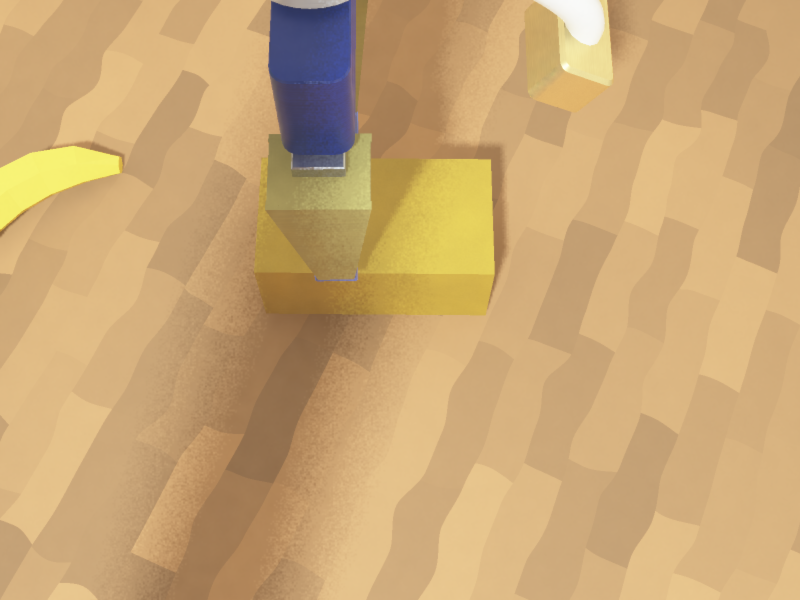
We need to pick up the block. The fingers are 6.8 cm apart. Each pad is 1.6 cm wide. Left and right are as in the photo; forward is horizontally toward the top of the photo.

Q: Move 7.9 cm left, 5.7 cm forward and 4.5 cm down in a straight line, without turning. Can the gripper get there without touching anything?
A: No
